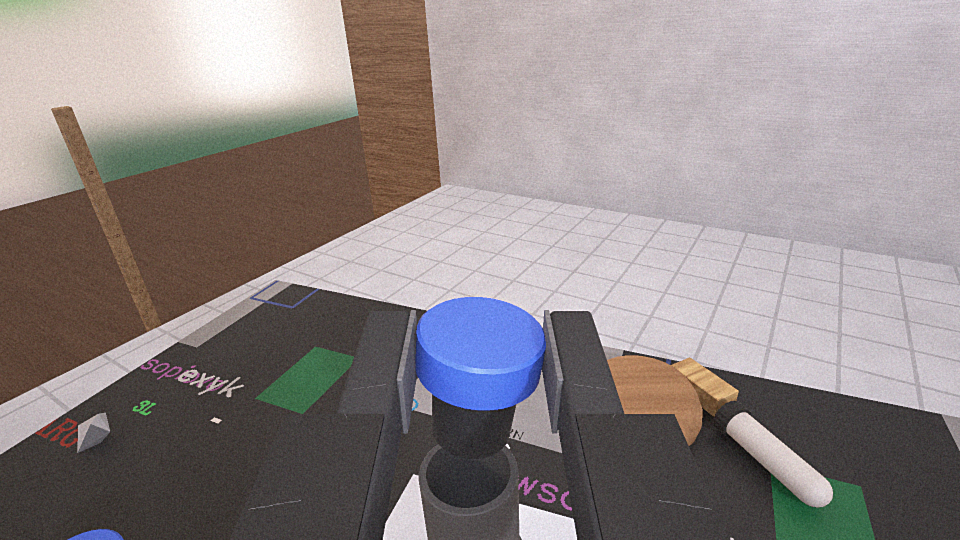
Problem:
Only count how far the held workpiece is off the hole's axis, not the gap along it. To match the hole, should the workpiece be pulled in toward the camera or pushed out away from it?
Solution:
Pulled in
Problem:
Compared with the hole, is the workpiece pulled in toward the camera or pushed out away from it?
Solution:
Pushed out
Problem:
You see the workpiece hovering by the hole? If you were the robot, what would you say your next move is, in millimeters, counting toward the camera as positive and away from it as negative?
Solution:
+6.9 mm
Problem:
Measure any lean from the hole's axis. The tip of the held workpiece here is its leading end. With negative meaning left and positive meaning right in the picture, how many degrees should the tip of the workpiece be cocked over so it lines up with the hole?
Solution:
8°
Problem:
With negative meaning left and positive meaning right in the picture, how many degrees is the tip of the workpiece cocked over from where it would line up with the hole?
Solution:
-8°
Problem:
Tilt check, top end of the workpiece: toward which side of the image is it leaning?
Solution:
Right
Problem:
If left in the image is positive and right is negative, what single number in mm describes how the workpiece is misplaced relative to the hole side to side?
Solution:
-2.1 mm
